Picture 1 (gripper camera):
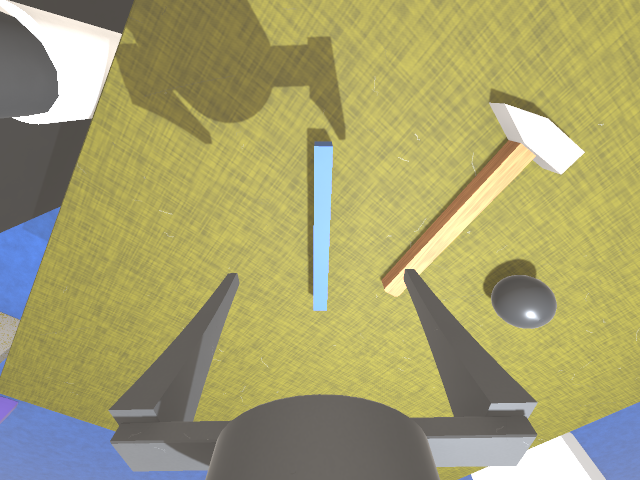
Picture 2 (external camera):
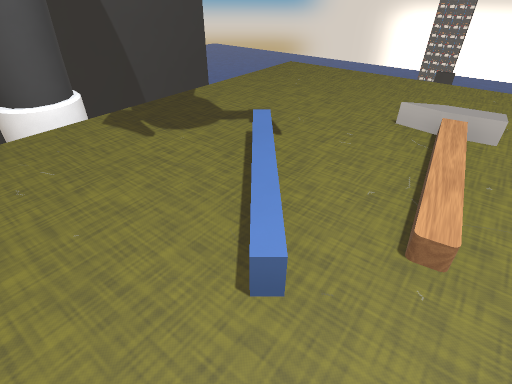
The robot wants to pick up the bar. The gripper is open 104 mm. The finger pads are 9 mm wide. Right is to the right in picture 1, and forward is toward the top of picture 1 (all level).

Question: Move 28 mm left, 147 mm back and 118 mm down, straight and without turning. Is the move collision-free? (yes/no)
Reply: yes
